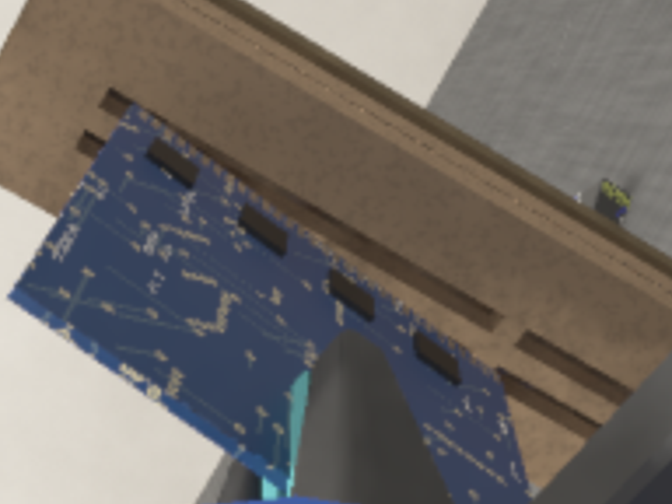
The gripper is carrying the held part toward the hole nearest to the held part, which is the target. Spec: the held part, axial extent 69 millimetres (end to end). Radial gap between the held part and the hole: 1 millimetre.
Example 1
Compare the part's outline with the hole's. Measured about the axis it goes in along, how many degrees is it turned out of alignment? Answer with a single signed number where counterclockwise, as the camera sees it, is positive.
-6 degrees
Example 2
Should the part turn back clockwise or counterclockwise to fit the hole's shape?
counterclockwise
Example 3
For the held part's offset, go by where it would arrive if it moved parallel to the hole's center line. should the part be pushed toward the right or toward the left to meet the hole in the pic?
toward the left
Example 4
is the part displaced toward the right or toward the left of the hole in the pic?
toward the right
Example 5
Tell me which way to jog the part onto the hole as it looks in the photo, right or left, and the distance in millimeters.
Left, 2.4 millimeters
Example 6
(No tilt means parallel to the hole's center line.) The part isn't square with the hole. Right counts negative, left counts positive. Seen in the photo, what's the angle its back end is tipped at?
-2°
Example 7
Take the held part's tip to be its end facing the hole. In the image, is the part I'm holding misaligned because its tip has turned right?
No
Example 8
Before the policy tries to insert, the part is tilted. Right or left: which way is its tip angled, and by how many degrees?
Left, 2 degrees
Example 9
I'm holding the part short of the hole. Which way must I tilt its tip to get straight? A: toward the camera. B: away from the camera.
A
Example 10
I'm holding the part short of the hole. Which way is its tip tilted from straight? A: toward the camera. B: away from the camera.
B
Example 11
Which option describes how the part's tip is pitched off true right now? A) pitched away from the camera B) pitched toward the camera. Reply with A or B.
A
